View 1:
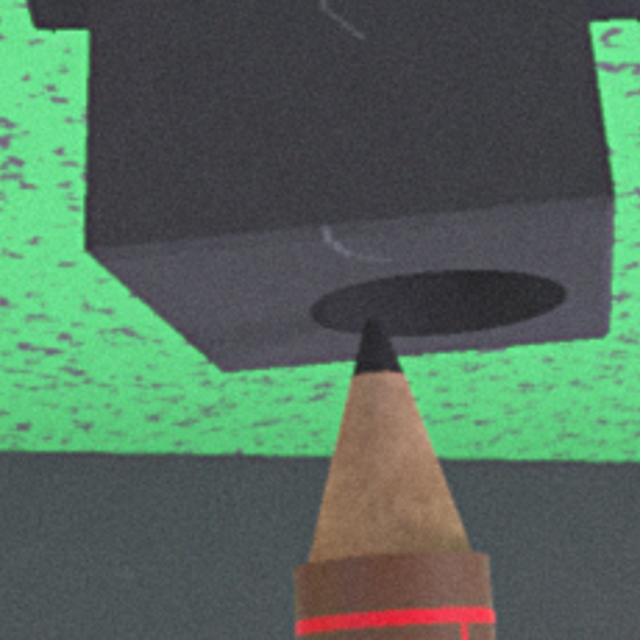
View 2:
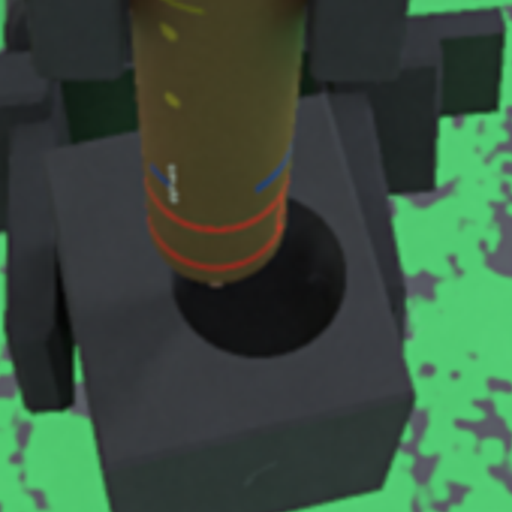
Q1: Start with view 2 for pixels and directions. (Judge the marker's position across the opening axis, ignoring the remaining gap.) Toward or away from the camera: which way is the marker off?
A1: Toward the camera

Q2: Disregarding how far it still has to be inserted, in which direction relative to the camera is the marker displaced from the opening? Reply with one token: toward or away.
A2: toward

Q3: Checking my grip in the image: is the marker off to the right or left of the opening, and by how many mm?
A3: Left, 4.9 mm
